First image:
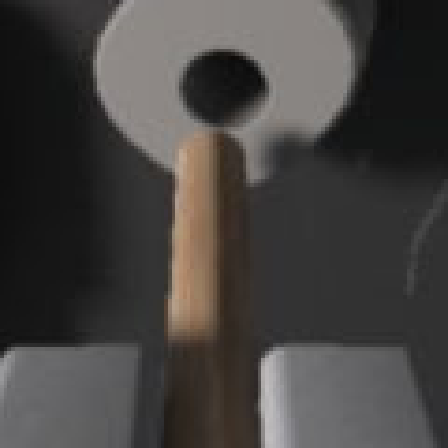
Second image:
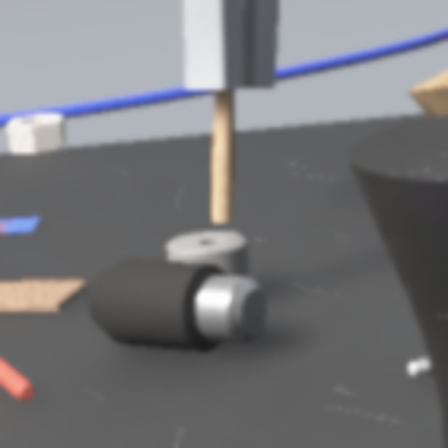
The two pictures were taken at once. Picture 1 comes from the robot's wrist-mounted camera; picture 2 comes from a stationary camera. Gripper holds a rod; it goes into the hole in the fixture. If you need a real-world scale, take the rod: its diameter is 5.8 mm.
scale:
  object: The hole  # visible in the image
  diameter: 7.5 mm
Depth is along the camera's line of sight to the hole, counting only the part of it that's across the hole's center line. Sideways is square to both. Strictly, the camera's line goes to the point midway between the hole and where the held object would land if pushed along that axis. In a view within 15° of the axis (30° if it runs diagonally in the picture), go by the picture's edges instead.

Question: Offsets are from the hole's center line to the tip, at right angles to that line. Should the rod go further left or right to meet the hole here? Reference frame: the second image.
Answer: left

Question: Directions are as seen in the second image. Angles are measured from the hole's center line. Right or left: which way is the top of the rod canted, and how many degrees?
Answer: Right, 7 degrees

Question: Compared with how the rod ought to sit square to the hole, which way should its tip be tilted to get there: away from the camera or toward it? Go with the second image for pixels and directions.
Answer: Away from the camera

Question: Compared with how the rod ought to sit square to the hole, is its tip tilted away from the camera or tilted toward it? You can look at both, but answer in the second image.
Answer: Toward it

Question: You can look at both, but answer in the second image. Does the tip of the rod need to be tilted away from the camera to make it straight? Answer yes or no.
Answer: yes

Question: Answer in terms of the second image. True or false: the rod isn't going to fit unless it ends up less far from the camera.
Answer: False

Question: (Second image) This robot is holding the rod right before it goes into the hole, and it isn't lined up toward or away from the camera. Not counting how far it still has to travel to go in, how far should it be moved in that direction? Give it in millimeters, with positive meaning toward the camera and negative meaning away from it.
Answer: -2 mm
